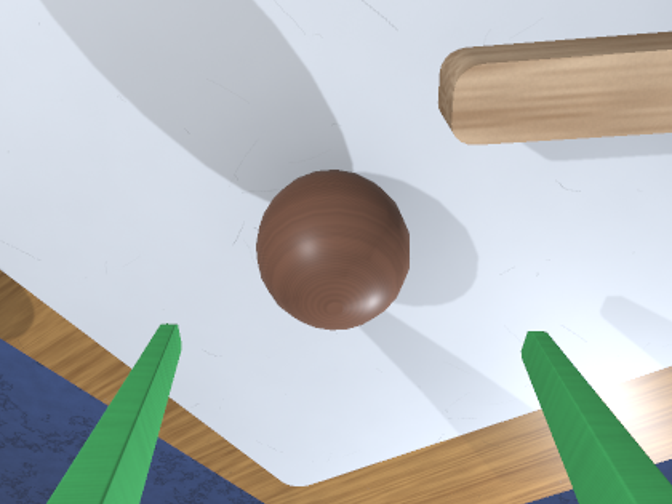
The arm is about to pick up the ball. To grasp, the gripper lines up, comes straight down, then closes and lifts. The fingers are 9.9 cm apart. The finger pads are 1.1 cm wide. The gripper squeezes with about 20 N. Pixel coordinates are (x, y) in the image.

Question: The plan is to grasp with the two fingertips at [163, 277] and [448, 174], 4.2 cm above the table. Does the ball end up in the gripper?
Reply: No.
